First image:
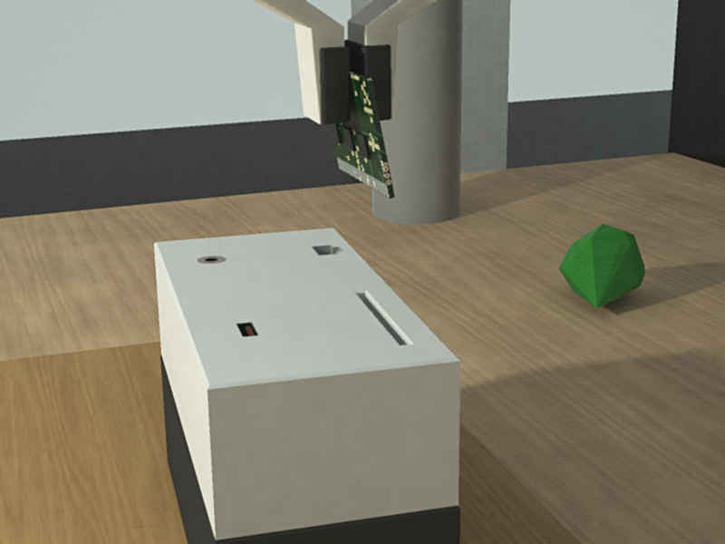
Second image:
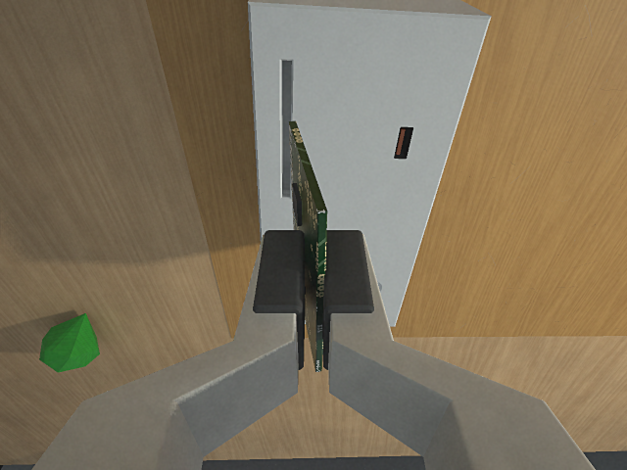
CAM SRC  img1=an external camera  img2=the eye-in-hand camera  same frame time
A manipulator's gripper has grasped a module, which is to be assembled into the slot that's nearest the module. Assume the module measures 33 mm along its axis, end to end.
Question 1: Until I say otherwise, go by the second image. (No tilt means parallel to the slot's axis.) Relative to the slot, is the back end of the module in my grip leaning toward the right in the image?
Yes

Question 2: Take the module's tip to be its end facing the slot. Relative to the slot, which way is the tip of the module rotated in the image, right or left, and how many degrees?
Left, 11 degrees

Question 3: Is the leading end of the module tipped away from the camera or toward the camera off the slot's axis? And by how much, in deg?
0 degrees

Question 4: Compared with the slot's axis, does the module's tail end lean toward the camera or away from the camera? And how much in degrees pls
0 degrees

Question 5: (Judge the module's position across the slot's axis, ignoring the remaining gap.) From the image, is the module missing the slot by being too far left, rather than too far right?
No

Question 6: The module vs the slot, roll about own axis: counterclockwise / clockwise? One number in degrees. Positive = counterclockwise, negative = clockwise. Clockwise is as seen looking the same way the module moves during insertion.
3

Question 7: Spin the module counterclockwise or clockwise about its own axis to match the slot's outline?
Clockwise
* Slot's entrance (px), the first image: (381, 316)
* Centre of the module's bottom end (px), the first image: (365, 182)
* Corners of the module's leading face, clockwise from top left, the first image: (339, 169), (343, 167), (394, 197), (389, 198)
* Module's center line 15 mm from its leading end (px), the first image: (354, 132)
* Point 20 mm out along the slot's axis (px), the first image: (381, 253)
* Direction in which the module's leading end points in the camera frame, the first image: [0.19, 0.93, 0.32]
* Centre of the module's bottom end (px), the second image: (295, 209)
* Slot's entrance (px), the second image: (286, 137)
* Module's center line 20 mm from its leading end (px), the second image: (308, 262)
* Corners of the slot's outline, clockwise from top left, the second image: (281, 60), (291, 61), (289, 198), (281, 197)
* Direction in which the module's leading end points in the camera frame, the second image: [-0.18, -0.65, 0.74]
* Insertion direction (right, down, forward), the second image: [0.00, -0.64, 0.77]
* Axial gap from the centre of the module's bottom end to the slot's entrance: 42.0 mm
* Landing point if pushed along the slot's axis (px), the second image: (299, 138)
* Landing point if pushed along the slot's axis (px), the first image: (366, 317)
